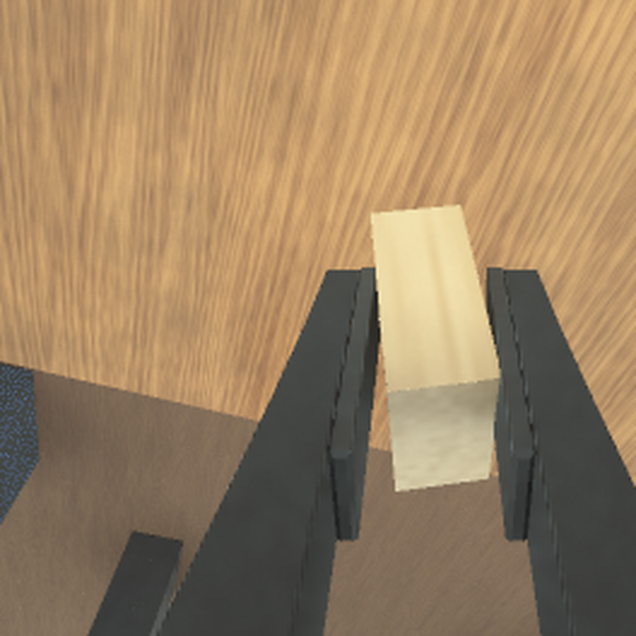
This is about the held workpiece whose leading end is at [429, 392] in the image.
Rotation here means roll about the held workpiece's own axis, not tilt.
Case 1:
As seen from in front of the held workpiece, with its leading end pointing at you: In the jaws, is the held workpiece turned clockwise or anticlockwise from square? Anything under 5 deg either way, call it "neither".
Clockwise
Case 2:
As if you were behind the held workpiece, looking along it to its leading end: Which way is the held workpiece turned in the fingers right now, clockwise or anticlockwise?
Anticlockwise
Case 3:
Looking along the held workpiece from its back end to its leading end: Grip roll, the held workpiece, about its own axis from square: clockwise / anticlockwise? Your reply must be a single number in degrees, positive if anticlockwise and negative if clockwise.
8
